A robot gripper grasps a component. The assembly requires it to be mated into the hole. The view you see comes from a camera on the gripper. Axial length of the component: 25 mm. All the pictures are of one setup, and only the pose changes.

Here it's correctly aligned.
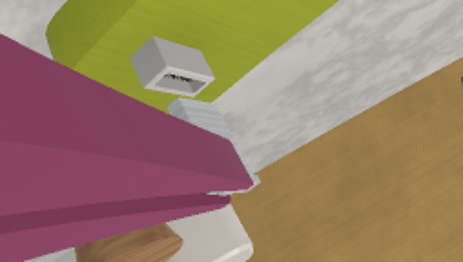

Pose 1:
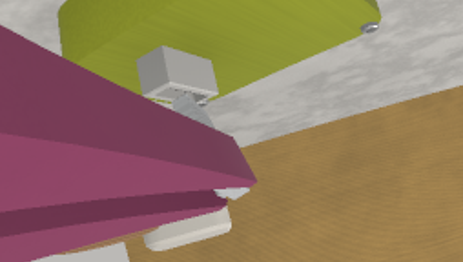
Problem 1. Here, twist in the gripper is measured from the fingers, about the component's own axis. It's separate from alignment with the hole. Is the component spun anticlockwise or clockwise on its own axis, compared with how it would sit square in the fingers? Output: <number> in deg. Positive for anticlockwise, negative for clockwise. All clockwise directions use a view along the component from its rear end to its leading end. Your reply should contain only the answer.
-19
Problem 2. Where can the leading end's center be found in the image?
(189,107)

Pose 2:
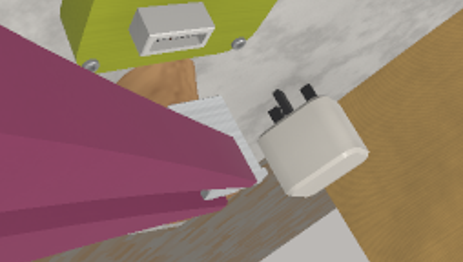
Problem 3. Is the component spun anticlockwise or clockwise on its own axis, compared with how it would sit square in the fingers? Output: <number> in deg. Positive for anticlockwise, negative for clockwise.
26
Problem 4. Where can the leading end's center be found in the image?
(192,104)

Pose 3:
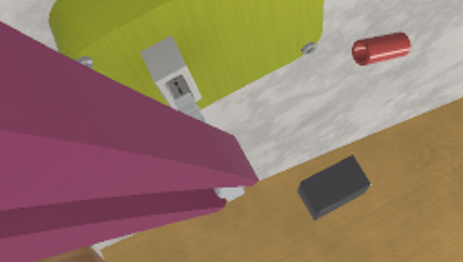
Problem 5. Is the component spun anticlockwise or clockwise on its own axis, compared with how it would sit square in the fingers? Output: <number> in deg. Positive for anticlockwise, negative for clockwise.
-28
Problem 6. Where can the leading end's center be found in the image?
(188,106)

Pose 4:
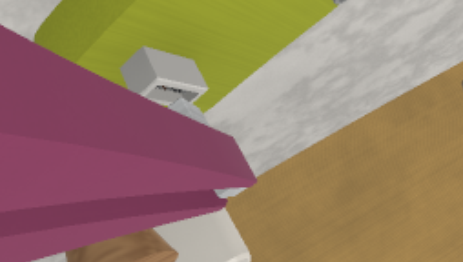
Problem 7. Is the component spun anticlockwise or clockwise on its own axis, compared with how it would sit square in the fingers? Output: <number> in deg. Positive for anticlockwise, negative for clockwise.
-19
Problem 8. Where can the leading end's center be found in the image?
(183,107)

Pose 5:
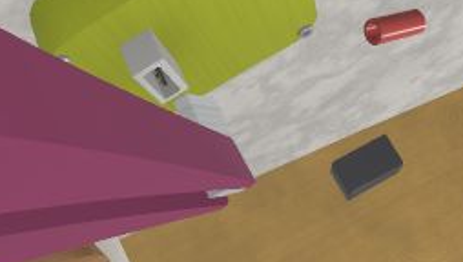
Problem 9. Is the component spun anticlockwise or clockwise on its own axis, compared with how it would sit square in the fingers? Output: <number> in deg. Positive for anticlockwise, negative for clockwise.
-6
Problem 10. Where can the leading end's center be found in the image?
(195,99)

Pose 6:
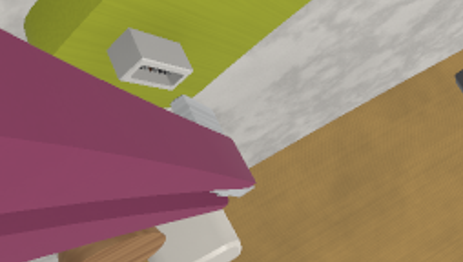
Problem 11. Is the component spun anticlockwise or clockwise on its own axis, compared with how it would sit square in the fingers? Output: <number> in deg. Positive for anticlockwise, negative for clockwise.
-11
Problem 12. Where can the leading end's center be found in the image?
(191,105)

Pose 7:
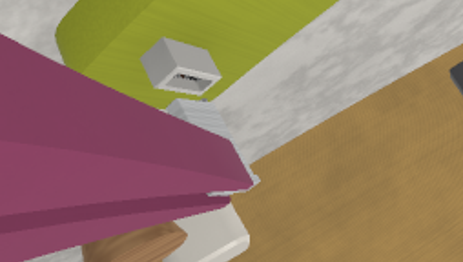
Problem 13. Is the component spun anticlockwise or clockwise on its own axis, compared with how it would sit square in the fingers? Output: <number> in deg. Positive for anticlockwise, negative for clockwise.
0
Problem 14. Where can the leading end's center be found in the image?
(190,104)
